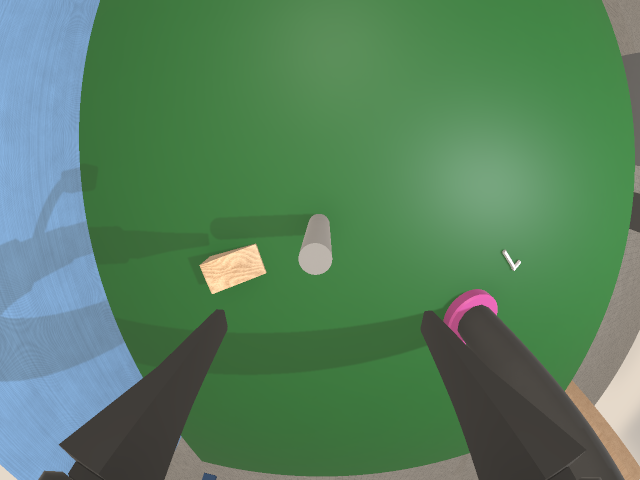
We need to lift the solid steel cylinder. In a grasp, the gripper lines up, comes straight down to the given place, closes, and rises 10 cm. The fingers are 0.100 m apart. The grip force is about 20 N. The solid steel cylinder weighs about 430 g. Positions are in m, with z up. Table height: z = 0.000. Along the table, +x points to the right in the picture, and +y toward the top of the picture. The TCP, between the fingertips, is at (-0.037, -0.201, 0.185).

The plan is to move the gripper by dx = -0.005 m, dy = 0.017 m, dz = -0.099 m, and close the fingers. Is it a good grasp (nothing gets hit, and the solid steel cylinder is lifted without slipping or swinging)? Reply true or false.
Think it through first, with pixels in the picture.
Open fingertips: (259, 235) and (378, 235)
Their height above the table: 0.087 m
Way in: clear.
The fingers overlap it by 0.030 m from their tips.
Width at the pads: 0.023 m
Once gripped, the pads press on it about 10° from head-on.
Weight: about 430 g
Center of mass: (317, 237), 0.009 m horizontally from the middle of where it's gripped
The pads can hold that.
Answer: true

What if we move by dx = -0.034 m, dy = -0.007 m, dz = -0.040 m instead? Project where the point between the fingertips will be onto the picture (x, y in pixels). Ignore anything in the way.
(271, 294)

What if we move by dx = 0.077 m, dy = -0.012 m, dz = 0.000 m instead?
(460, 333)

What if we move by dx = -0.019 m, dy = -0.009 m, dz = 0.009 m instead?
(285, 348)
